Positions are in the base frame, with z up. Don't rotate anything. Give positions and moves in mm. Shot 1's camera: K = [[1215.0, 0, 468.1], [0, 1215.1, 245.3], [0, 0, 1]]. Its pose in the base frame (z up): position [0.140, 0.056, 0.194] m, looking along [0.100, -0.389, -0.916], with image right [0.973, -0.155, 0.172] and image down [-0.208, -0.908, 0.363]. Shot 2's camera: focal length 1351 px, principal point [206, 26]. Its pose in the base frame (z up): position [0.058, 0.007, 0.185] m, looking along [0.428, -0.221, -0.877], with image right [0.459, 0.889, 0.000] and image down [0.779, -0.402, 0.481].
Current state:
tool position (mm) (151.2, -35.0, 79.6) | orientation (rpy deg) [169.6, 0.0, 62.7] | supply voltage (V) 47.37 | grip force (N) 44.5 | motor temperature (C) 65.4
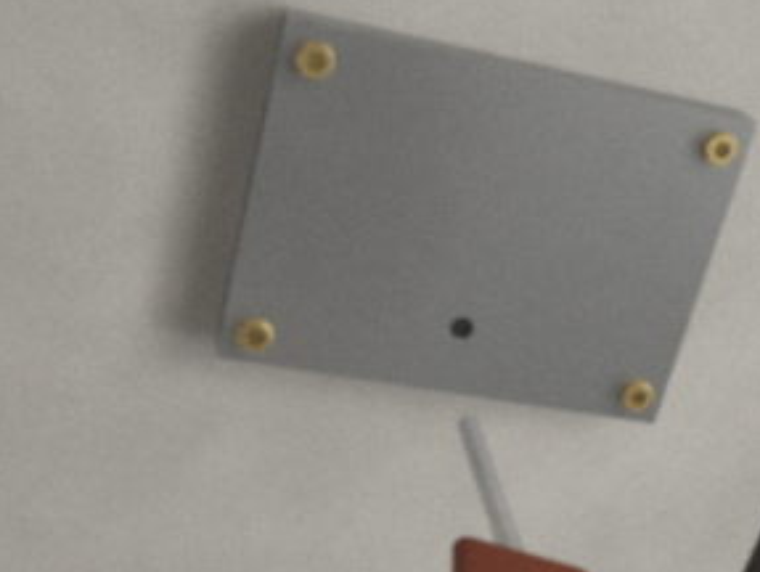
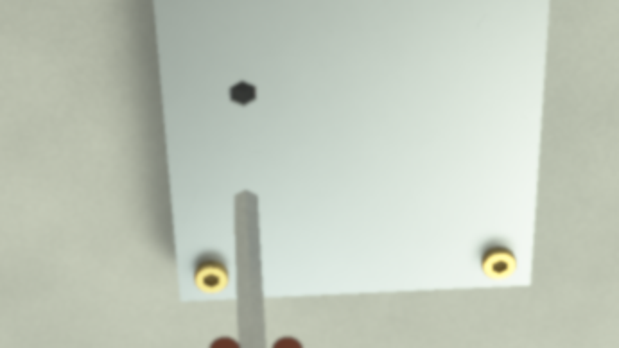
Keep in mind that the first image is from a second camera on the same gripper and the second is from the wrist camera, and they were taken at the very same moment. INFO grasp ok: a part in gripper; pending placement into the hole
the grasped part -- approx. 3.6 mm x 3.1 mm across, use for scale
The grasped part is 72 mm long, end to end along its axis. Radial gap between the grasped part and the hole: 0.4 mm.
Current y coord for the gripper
-35.0 mm
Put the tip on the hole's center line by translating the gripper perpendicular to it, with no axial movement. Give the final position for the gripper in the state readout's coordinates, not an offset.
(155.8, -36.8, 79.6)
